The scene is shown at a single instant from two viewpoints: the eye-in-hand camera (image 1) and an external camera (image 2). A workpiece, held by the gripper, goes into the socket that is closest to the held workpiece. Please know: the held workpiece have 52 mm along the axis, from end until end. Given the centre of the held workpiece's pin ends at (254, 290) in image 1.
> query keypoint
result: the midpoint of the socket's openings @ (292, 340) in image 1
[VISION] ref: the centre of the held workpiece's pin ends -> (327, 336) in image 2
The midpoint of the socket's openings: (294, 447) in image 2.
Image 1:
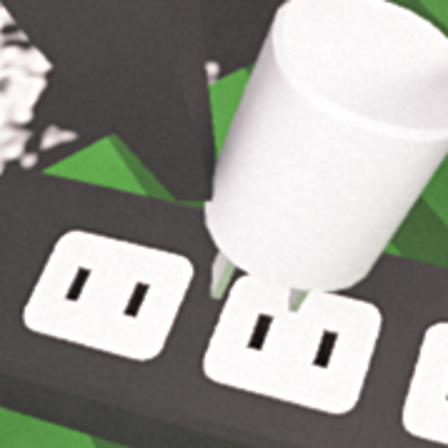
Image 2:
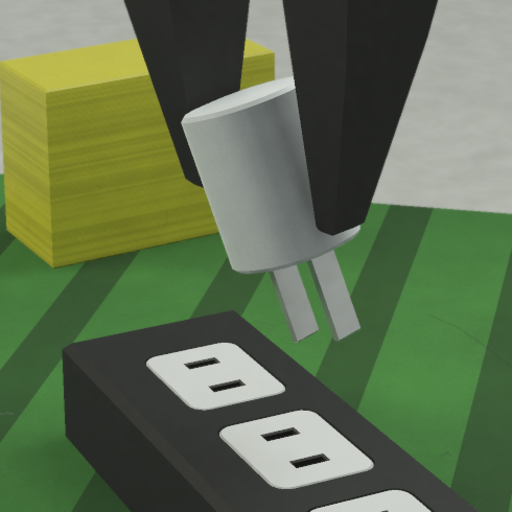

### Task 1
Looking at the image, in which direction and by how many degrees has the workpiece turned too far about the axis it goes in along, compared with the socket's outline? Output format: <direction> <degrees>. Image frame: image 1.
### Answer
counterclockwise 16

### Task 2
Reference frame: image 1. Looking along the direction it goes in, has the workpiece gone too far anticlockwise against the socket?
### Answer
Yes
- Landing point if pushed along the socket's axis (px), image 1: (265, 360)

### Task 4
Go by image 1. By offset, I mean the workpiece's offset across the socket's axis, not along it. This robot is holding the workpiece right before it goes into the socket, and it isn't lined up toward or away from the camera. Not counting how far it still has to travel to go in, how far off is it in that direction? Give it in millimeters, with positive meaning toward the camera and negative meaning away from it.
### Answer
+3.4 mm

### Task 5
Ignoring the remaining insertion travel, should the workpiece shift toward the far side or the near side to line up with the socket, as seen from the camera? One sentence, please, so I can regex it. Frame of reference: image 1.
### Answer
It should shift toward the far side.
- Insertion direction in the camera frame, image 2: [0.04, 0.95, 0.31]

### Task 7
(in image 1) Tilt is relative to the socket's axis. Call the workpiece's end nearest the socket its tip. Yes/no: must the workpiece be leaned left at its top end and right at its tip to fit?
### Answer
yes

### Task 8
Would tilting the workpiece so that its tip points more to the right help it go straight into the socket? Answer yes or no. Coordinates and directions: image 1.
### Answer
yes
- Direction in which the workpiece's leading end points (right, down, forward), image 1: [-0.33, 0.51, 0.80]
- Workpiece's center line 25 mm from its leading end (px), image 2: (287, 221)

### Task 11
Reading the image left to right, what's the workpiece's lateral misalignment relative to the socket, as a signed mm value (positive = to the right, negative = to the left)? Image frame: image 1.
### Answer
-5.5 mm

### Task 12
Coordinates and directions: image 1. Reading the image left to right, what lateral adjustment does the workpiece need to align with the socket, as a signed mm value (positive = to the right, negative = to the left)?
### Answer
+5.5 mm
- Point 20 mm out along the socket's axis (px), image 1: (287, 286)
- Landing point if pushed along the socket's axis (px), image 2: (326, 449)

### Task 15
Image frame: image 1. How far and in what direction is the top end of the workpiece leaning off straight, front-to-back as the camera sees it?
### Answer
3° away from the camera

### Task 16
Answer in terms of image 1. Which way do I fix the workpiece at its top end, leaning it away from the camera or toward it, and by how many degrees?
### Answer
Toward the camera, 3°
